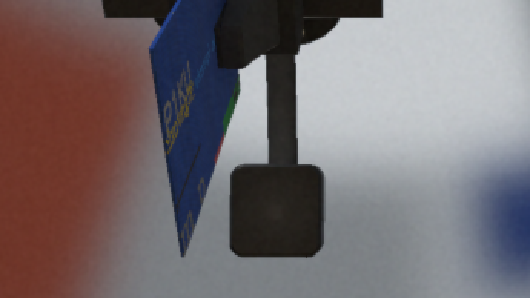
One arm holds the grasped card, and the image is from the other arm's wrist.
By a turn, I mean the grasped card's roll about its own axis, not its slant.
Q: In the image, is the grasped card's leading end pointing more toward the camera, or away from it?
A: Toward
